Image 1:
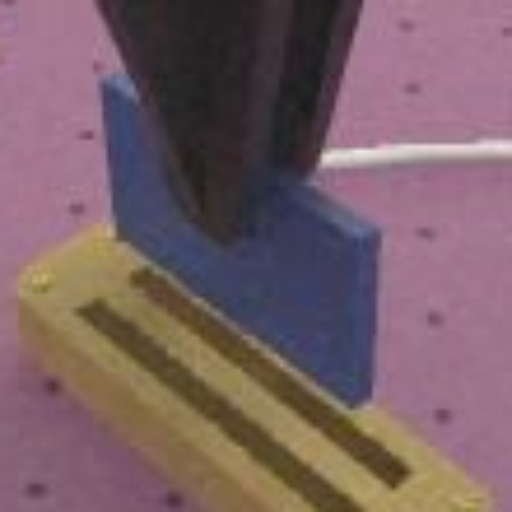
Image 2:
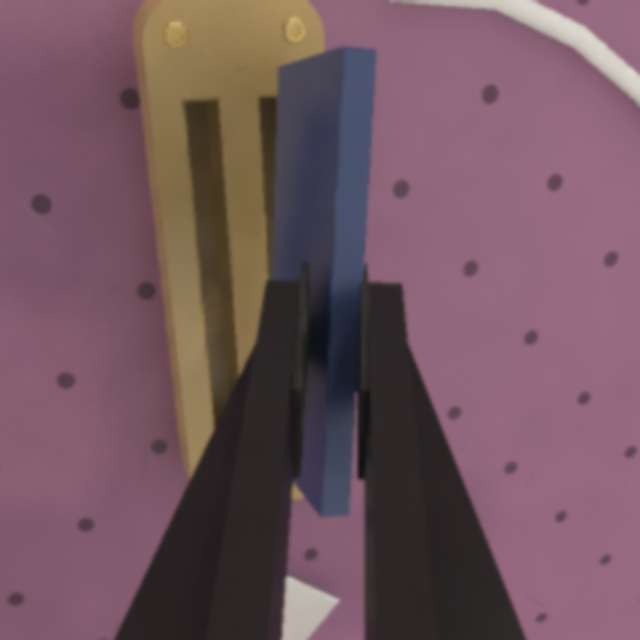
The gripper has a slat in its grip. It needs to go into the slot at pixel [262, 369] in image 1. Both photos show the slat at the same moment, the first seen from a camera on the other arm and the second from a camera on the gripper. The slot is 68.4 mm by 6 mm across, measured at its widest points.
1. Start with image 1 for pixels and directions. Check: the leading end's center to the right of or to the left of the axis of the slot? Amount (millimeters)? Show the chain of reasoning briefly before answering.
Leading end at (233, 310), slot at (262, 369)
Gap along the axis ≈ 12.6 mm
Pushed straight in, it lands at (227, 356)
Its miss has a component of 36.9 px left
Scale that way ≈ 5.34 px/mm
Offset = 36.9 / 5.34 = 6.9 mm
So: left, 6.9 mm
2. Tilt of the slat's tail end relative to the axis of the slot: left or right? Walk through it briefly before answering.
Leading end at (233, 310)
10 mm back along its center line: (231, 266)
If it were straight, that would be at (238, 271)
The difference has a component of 7.2 px left
At about 5.67 px/mm, that's 7.2 / 5.67 = 1.3 mm
Its tail end leans asin(1.3 / 10) = 7° that way, so its leading end points right
So: left
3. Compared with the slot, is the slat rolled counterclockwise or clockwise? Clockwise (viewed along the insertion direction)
clockwise
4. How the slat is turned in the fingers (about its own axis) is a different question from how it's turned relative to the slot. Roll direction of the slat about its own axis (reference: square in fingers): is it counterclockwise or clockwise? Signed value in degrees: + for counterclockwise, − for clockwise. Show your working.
Across its leading end, its midline runs from (222, 316) to (243, 305)
Square in the fingers, that would run from (223, 316) to (243, 304)
So it's rolled about 1° clockwise
So: -1
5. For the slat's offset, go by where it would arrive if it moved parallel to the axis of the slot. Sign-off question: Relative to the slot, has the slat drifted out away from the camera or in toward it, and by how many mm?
Out away from the camera, 2.0 mm
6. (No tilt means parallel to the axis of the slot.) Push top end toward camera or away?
toward
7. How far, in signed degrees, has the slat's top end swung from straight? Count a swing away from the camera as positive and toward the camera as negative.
+7°
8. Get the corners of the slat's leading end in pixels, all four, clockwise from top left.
(115, 235), (134, 225), (372, 399), (351, 412)
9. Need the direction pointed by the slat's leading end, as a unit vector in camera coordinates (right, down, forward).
[0.09, 0.75, 0.66]
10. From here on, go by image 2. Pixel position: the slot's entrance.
(283, 285)
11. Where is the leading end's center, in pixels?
(285, 272)
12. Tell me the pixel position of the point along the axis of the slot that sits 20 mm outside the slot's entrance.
(311, 320)
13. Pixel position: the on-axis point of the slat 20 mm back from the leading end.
(317, 288)
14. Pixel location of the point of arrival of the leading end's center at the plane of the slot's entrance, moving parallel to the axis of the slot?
(269, 253)
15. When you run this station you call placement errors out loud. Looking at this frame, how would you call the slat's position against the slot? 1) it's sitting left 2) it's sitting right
1
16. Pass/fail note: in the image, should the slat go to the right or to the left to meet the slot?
To the right
